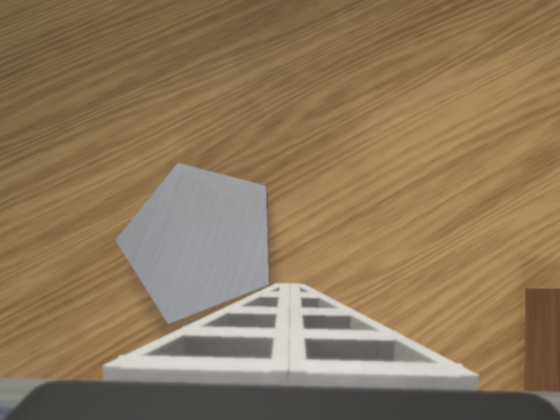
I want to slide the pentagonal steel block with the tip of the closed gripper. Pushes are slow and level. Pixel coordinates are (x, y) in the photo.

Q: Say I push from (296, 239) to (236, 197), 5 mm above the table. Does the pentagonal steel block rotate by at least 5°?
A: Yes
